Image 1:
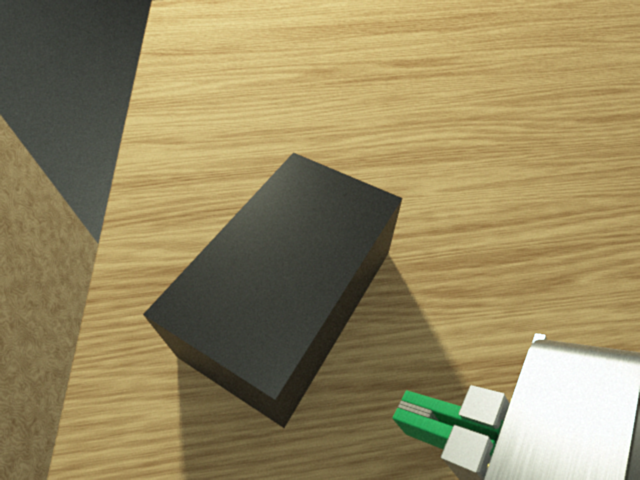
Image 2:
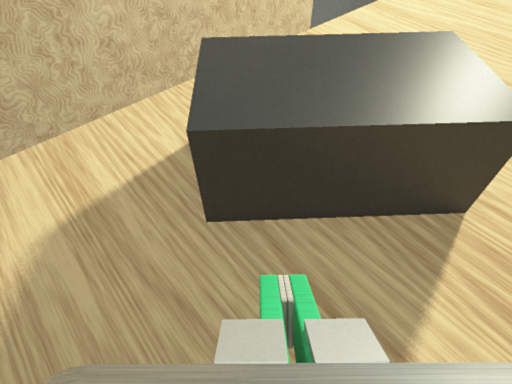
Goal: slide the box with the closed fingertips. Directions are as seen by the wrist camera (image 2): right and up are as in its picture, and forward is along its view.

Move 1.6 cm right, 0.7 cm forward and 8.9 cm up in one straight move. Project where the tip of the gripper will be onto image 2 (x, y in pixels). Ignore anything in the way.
[318, 90]

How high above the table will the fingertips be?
8.8 cm

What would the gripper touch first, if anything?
Nothing
